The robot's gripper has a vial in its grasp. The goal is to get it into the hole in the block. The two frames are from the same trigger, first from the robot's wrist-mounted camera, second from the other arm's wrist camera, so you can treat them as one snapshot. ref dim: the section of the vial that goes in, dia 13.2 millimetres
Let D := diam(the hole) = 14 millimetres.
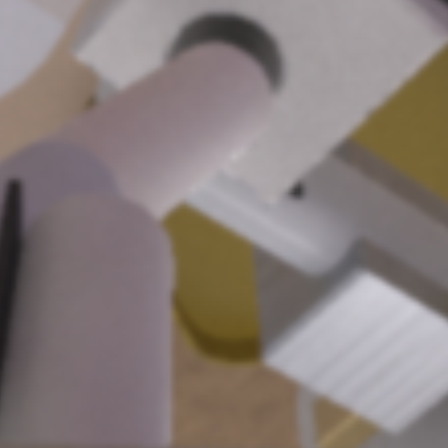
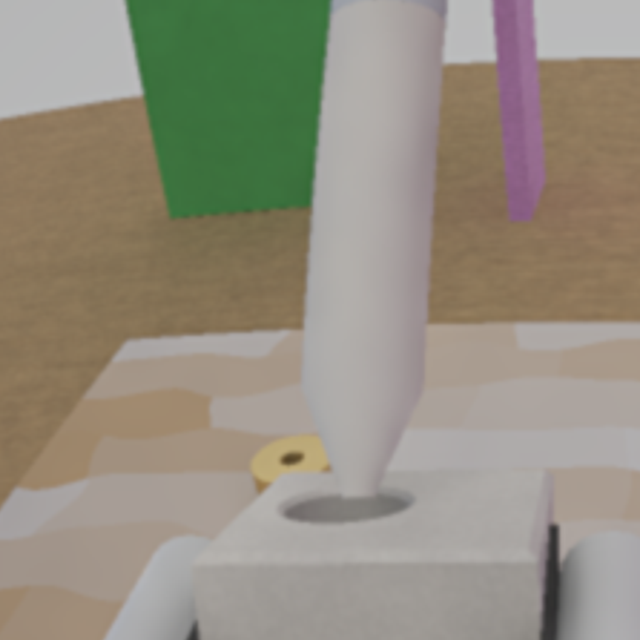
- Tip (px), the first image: (252, 75)
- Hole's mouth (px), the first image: (224, 66)
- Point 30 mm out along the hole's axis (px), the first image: (192, 195)
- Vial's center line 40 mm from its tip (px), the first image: (122, 164)
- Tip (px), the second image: (357, 498)
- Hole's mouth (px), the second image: (345, 503)
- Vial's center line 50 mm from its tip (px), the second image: (384, 61)
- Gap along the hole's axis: 1 mm
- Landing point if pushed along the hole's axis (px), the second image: (358, 510)
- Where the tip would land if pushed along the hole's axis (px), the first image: (253, 70)

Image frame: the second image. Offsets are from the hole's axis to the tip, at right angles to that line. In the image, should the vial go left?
Yes

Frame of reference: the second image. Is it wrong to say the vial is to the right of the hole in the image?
No

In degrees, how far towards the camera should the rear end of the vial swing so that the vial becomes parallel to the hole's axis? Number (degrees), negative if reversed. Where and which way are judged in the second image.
18

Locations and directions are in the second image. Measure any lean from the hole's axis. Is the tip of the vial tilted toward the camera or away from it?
toward

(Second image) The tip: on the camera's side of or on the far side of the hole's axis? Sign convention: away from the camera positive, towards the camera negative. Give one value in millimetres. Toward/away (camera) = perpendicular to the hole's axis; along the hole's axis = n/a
-3

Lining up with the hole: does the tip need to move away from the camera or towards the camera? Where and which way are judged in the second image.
Away

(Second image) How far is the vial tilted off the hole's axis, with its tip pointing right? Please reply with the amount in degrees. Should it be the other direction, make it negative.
-6

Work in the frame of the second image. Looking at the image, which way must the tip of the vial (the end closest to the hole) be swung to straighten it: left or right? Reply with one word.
right

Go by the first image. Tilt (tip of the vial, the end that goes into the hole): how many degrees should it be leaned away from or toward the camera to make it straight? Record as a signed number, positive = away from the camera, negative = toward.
-11°

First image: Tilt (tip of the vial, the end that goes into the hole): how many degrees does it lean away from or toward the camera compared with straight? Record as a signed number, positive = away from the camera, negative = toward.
11°
